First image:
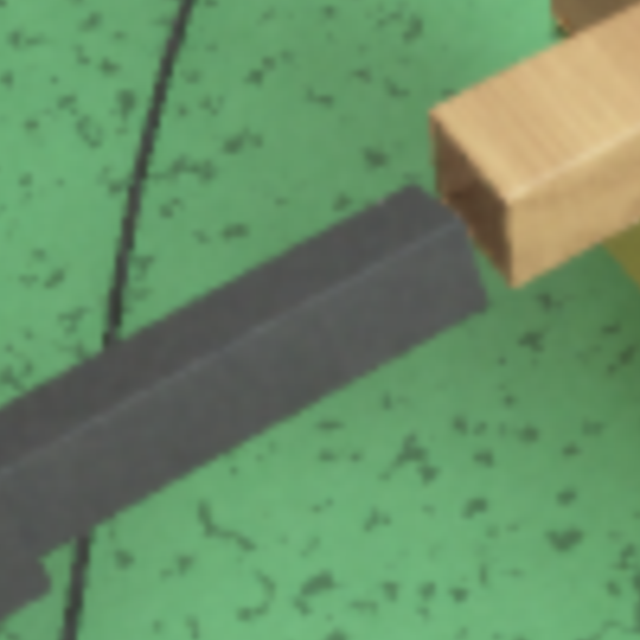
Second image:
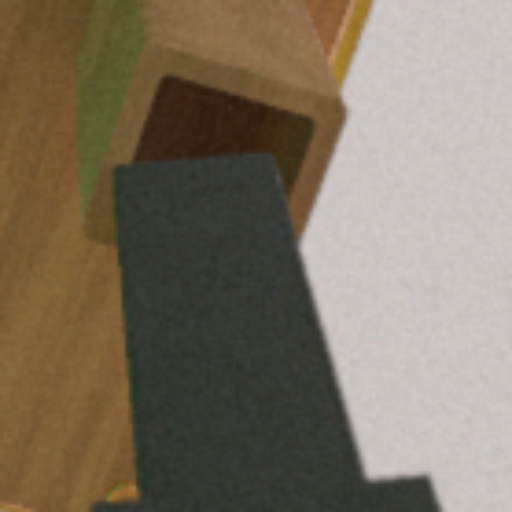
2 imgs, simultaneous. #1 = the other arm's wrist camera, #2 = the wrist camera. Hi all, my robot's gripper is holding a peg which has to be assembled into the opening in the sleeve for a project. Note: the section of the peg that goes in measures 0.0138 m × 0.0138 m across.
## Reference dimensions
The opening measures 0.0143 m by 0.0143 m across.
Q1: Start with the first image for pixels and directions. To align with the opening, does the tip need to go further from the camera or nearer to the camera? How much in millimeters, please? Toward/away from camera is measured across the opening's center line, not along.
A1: further, 2.0 mm
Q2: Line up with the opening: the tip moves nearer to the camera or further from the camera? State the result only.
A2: further
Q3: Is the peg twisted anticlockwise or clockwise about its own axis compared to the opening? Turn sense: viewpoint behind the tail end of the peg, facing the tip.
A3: anticlockwise
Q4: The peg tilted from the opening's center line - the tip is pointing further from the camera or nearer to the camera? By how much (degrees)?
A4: 0 deg
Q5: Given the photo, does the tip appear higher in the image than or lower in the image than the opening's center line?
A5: lower
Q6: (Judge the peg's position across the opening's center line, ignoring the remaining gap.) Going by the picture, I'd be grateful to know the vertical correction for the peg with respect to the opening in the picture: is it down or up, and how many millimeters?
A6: Up, 3.7 mm
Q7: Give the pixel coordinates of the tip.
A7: x=451, y=243
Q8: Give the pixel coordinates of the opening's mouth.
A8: x=471, y=200
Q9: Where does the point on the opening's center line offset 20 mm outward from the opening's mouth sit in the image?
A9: x=336, y=272
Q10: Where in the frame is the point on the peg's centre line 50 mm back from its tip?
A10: x=103, y=434
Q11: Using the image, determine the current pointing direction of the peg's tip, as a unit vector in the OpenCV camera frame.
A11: [0.82, -0.48, 0.30]
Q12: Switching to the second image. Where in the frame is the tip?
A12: x=197, y=234
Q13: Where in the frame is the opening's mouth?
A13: x=214, y=170
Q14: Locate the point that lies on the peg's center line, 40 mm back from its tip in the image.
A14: x=234, y=443
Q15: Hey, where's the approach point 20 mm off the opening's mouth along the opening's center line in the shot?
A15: x=232, y=254
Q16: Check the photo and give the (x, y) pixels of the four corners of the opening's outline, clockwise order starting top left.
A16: x=162, y=72, x=319, y=119, x=265, y=266, x=110, y=220
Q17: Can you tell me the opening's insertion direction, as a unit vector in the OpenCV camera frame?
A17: [-0.06, -0.27, 0.96]
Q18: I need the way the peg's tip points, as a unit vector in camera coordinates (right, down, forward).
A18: [-0.06, -0.27, 0.96]
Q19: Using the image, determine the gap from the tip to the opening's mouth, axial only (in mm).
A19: 5.6 mm
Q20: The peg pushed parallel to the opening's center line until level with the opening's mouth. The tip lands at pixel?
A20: x=193, y=211
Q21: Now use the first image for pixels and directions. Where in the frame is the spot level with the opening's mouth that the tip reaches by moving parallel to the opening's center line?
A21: x=488, y=223
